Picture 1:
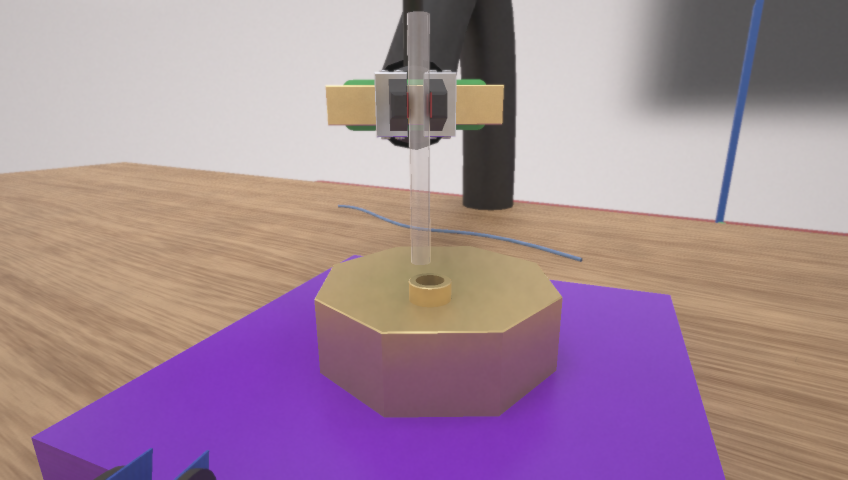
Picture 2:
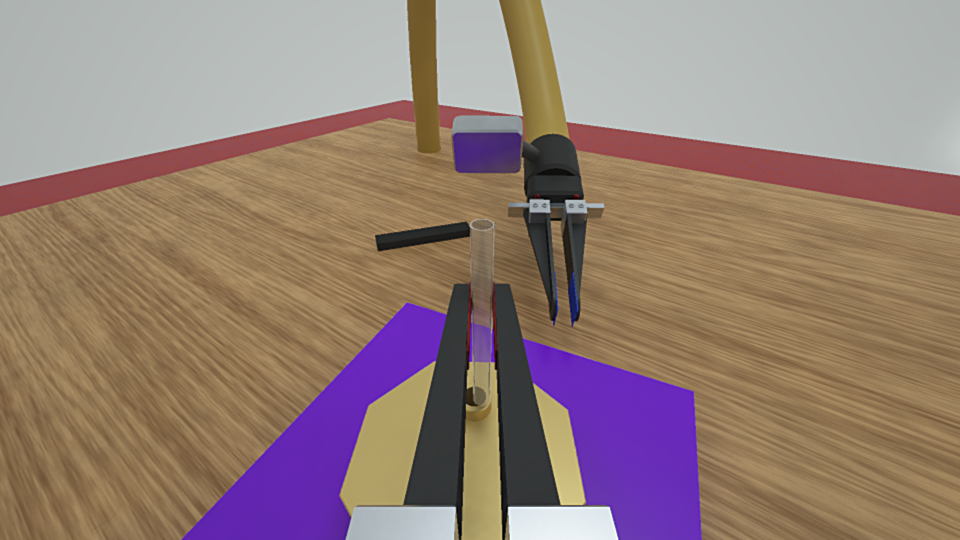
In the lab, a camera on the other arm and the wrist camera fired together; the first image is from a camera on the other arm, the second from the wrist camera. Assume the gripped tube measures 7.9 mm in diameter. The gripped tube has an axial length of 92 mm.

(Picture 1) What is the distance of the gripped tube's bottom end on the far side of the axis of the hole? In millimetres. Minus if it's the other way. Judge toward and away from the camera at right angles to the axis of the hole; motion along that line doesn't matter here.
5
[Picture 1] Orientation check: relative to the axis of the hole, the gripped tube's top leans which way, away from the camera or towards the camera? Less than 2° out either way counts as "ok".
ok
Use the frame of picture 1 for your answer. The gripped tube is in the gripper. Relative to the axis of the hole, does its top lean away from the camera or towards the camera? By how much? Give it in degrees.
1° away
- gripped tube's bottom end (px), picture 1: (420, 262)
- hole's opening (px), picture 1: (430, 280)
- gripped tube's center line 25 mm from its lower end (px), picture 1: (420, 201)
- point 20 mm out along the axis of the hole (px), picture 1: (429, 231)
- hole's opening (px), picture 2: (474, 396)
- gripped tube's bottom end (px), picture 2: (481, 398)
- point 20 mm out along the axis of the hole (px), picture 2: (474, 369)
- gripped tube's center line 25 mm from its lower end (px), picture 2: (481, 363)
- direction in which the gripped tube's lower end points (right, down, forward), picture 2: [0.00, 0.81, 0.59]
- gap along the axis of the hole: 6 mm
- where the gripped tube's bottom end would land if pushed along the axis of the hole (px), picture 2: (481, 405)
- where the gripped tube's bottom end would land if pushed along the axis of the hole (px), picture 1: (420, 275)
